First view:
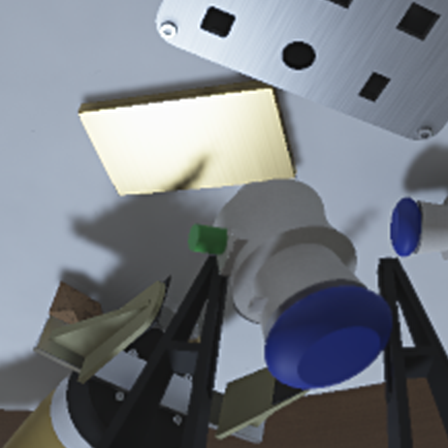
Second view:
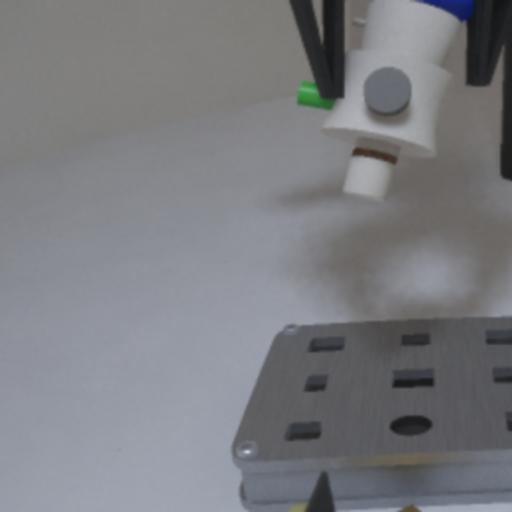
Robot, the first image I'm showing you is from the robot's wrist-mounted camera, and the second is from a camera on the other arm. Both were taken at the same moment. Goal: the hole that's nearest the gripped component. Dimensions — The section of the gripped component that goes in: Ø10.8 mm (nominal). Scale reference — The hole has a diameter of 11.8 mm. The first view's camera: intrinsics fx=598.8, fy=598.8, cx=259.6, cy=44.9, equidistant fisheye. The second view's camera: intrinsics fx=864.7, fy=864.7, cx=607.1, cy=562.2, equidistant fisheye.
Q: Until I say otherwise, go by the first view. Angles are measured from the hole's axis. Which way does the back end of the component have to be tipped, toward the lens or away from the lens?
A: Away from the lens

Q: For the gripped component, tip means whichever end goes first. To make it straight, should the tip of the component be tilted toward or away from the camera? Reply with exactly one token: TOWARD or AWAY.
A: TOWARD

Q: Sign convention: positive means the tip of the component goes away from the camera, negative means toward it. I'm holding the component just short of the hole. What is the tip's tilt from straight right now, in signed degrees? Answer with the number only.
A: 13

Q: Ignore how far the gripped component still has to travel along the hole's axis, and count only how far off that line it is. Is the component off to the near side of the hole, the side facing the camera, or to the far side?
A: far

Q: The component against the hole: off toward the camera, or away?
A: away

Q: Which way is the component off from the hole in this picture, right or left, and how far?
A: Left, 10.2 mm

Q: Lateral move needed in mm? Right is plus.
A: 10.2 mm

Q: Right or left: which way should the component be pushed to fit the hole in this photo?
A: It should be pushed to the right.

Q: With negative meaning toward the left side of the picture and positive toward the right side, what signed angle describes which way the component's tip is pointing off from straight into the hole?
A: -20°

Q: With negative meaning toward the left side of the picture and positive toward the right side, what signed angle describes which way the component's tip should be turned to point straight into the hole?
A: +20°

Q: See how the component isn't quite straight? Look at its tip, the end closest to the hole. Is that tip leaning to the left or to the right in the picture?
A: Left
